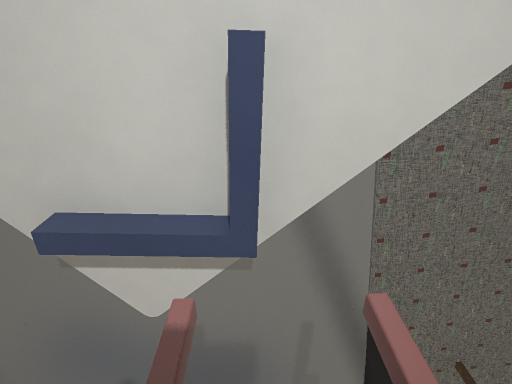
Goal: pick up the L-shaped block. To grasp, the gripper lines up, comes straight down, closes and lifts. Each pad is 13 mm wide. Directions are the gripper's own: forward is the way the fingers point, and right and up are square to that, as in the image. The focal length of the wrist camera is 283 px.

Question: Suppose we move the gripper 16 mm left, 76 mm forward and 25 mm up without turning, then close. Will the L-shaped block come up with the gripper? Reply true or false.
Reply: true

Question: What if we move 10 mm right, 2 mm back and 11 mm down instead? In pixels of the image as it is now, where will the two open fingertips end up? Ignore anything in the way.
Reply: (220, 329) and (385, 324)

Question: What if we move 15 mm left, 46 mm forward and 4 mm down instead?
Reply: (185, 250) and (310, 247)

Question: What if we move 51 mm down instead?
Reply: (207, 379) and (349, 375)

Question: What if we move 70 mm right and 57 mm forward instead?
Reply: (324, 231) and (442, 228)

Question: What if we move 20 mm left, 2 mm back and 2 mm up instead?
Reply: (147, 311) and (319, 306)

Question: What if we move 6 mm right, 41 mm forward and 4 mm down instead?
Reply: (219, 256) and (347, 253)
